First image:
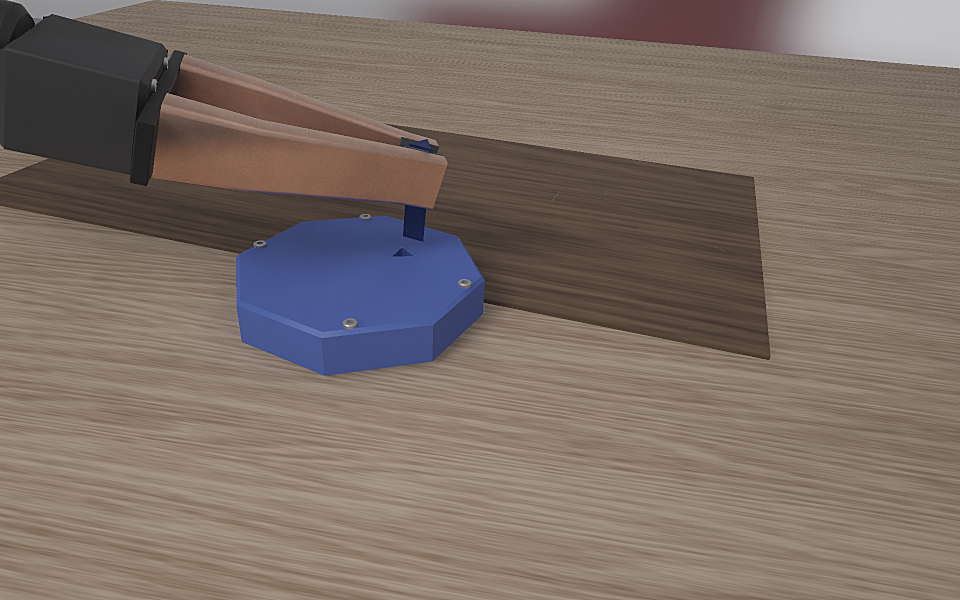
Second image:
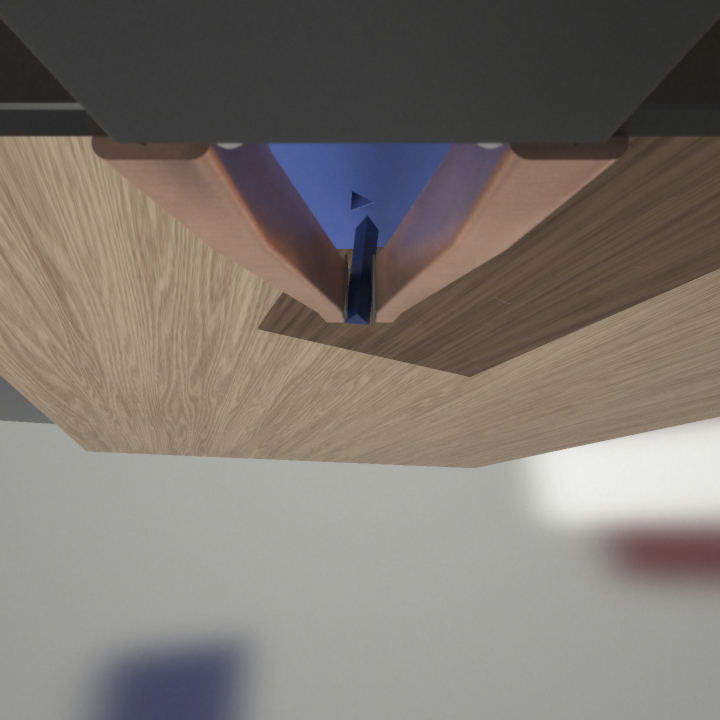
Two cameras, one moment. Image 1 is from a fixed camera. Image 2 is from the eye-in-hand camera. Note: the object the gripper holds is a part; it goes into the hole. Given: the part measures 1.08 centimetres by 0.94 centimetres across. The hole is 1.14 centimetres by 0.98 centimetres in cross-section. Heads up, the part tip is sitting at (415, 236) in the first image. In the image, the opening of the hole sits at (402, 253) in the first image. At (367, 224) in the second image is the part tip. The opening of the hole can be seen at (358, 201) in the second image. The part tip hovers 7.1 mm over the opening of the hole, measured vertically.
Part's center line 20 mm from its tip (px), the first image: (418, 201)
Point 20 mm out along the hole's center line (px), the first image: (402, 216)
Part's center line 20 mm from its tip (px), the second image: (363, 260)
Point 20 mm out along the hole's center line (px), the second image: (359, 236)
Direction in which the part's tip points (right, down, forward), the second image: [0.10, -0.93, 0.35]
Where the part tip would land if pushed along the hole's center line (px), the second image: (366, 213)
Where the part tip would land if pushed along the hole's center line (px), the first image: (415, 248)

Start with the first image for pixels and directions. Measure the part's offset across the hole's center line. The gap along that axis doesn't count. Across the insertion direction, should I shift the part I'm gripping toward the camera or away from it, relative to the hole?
I should shift it toward the camera.

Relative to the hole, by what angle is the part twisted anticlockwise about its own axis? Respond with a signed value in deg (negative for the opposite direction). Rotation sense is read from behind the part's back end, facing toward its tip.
-26

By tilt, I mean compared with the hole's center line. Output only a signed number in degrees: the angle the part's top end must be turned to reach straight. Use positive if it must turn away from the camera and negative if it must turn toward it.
6

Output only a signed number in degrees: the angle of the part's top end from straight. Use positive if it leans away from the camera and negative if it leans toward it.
-6

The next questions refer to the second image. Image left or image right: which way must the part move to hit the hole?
Image left

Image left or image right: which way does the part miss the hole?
Image right
